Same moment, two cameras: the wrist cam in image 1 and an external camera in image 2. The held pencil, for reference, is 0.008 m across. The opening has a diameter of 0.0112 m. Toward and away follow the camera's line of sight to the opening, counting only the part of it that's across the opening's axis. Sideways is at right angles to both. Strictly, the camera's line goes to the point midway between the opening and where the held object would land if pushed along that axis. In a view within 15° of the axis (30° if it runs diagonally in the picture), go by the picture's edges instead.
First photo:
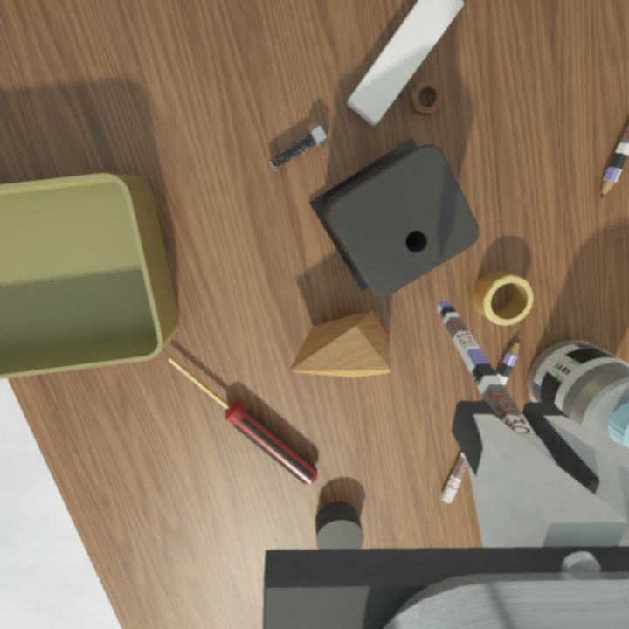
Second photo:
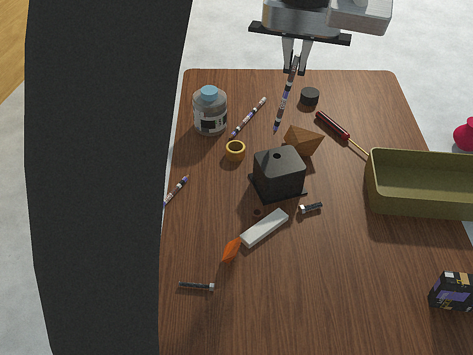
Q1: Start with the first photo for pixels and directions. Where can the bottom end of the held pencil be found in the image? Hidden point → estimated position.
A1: (441, 301)
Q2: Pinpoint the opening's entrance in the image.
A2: (416, 241)
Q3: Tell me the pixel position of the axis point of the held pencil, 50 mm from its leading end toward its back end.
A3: (463, 340)
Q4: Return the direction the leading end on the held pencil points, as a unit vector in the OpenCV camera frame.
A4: [0.08, -0.33, 0.94]
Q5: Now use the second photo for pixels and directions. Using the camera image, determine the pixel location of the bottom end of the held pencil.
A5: (273, 134)
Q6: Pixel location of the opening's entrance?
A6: (276, 155)
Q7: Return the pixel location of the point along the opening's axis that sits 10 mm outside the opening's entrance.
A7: (277, 150)
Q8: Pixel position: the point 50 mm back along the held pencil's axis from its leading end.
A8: (282, 107)
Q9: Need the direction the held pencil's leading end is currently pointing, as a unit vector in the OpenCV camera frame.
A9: [-0.17, 0.69, 0.70]
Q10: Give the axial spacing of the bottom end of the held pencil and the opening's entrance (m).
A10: 0.015 m
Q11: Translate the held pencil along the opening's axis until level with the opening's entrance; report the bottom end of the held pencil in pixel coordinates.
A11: (273, 142)
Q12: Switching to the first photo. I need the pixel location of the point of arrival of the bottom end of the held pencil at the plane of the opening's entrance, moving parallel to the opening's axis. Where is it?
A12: (431, 294)
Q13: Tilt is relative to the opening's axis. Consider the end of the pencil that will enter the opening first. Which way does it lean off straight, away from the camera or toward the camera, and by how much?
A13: Away from the camera, 6°
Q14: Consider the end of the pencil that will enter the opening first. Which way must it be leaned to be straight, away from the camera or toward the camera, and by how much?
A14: Toward the camera, 6°
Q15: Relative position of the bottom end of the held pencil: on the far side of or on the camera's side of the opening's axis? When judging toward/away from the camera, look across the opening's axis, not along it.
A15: far side
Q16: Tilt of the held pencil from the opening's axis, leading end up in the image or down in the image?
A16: up
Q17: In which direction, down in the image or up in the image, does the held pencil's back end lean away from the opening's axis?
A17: down
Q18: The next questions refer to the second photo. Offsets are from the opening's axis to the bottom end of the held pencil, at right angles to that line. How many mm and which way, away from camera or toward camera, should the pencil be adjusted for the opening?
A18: 29 mm toward the camera.
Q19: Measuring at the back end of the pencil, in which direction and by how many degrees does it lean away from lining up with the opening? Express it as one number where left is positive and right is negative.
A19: -9°
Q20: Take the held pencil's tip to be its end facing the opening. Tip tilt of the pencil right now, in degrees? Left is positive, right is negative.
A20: +9°
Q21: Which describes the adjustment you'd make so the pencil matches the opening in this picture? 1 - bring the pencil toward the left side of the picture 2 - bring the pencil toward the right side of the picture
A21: 2
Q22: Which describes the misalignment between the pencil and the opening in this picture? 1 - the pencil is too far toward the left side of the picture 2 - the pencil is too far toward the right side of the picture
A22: 1
